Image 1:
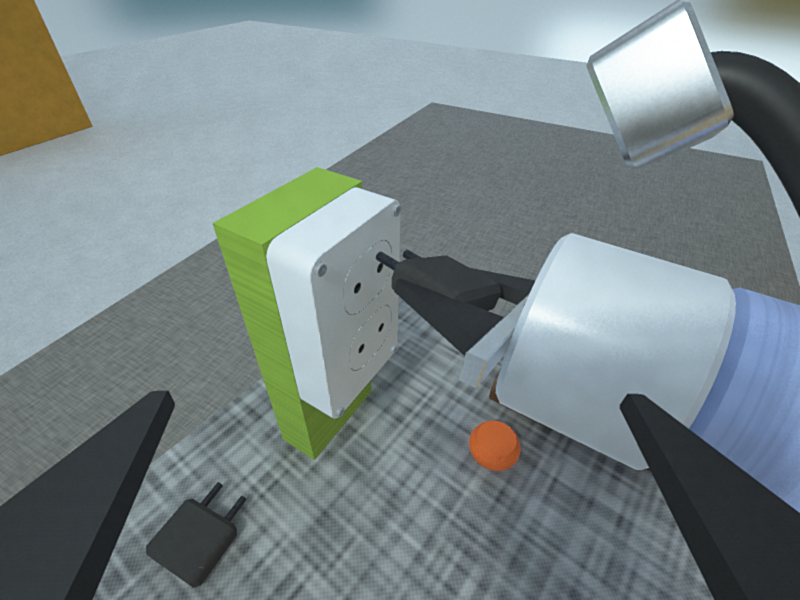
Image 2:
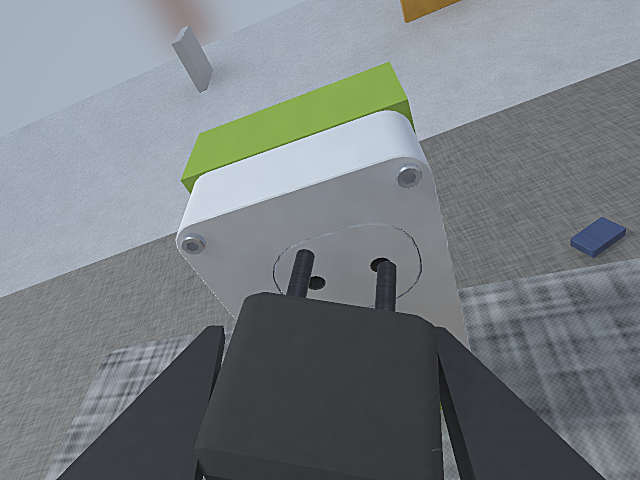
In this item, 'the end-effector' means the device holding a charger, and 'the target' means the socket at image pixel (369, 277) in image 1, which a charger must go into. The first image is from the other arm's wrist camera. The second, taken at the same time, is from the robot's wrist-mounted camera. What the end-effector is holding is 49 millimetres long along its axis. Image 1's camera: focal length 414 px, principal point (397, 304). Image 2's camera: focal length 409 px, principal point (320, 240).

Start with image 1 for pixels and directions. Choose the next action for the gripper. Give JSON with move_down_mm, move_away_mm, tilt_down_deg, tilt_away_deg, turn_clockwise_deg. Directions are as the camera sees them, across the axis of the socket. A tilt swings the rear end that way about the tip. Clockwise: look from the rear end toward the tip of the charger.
{"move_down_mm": 14.1, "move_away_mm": 7.9, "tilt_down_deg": -8, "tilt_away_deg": 8, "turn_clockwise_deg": -23}
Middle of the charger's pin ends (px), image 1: (392, 254)
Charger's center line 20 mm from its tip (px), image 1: (425, 273)
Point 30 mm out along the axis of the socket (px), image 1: (422, 300)
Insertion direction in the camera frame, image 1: [-0.85, -0.37, 0.39]
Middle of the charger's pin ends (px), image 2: (346, 259)
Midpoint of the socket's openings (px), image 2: (347, 274)
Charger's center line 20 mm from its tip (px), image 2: (335, 335)
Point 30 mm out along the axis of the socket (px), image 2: (358, 371)
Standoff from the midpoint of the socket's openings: 10.8 mm
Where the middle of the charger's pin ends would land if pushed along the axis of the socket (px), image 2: (342, 230)
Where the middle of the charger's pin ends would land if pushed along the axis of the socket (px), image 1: (372, 246)
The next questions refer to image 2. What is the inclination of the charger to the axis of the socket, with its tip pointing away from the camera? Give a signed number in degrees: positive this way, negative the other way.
-3
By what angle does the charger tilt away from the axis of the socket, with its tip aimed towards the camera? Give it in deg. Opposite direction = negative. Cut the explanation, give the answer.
+3
